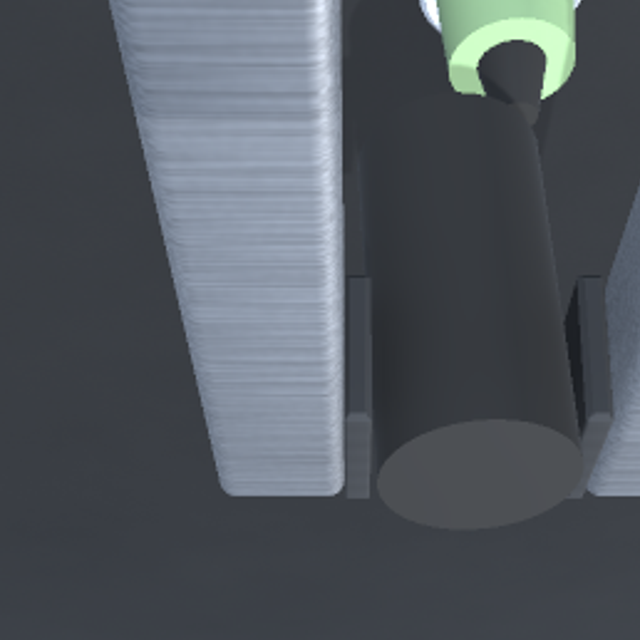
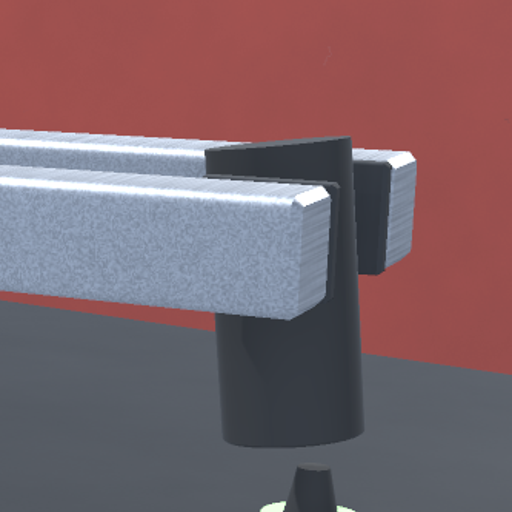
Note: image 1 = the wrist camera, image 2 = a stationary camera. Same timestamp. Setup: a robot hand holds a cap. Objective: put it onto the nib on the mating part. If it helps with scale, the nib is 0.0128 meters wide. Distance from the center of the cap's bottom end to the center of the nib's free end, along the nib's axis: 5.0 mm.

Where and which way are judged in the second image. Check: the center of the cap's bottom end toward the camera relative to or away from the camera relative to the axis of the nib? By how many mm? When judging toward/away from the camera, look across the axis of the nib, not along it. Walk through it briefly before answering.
The second image: leading end at (293, 435), nib at (314, 466)
The first image: leading end at (447, 161), nib at (517, 117)
Let g be the gap along the axis, d the offset away from the second image's camera, and s the offset to the right in the second image
s ≈ -2.6 mm
In the second image it looks 3.4 mm out along the axis: 0.97 g + 0.23 d = 3.4
In the first image it looks -6.4 mm across the axis (right is positive): 0.99 d + 0.13 s = -6.4
Solving: g = 5.0 mm, d = -6.1 mm
Answer: Toward, 6.1 mm

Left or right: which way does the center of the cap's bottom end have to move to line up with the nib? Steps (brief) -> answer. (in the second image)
Leading end at (293, 435), nib at (314, 466)
Gap along the axis ≈ 5.0 mm
Pushed straight on, it lands at (289, 477)
Its miss has a component of 23.3 px left
Scale that way ≈ 8.88 px/mm
Offset = 23.3 / 8.88 = 2.6 mm
Answer: Right

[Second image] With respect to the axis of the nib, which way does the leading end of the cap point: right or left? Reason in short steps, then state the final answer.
Leading end at (293, 435)
30 mm back along its center line: (278, 168)
If it were straight, that would be at (312, 168)
The difference has a component of 33.8 px left
At about 9.29 px/mm, that's 33.8 / 9.29 = 3.6 mm
Its rear end leans asin(3.6 / 30) = 7° that way, so its leading end points right
Answer: Right

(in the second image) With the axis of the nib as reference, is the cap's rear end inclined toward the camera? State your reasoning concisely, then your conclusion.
If it were straight, the cap would be seen about 77° from end-on
It's seen about 80° from end-on
Its rear end leans 80 - 77 = 3° away from the camera, so its leading end points toward the camera
Answer: No

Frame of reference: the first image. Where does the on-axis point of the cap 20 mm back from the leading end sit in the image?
(466, 344)

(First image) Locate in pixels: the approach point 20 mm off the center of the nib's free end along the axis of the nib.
(536, 311)

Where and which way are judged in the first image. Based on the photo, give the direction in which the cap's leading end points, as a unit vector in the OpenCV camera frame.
[-0.05, -0.90, 0.44]

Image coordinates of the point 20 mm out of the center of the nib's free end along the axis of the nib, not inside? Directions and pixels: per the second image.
(326, 296)

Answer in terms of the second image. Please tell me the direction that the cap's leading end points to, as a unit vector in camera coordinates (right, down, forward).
[0.10, 0.98, 0.19]

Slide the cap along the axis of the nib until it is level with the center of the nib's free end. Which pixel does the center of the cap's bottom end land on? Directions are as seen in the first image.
(443, 115)
